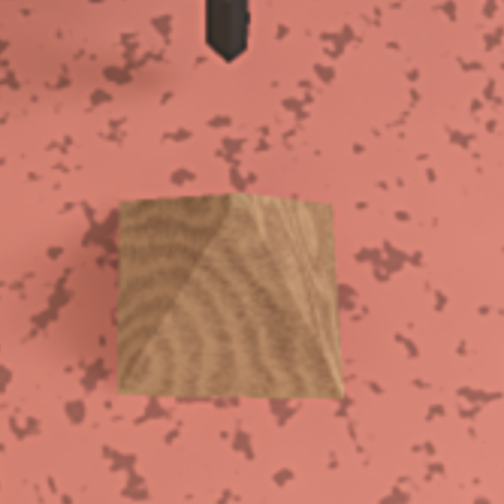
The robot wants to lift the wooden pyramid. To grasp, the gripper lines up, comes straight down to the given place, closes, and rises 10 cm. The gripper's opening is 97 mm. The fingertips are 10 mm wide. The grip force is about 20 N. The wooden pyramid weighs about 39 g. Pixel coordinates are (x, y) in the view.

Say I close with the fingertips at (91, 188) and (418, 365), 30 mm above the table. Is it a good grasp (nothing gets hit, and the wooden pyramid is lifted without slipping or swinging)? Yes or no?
No
